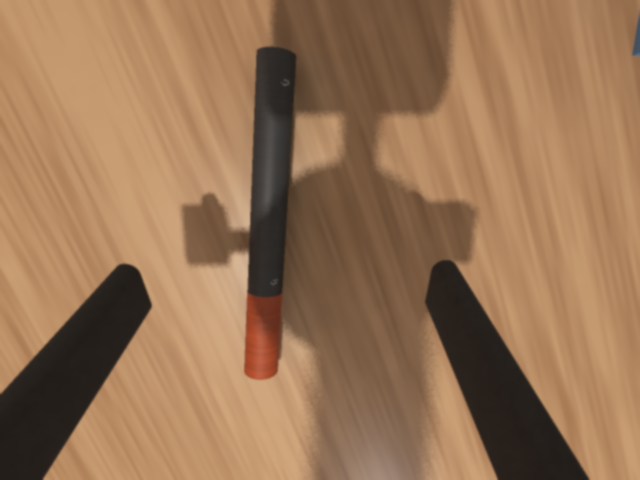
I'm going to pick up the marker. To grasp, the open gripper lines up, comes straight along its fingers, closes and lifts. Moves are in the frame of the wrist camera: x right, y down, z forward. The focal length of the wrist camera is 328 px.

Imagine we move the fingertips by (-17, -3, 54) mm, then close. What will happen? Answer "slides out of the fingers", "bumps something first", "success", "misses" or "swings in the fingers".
success

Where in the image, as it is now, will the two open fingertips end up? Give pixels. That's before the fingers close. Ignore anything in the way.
(173, 263) and (351, 260)

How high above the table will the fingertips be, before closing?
7 mm

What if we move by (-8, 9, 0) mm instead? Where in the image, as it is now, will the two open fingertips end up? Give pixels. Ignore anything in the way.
(121, 316) and (401, 313)
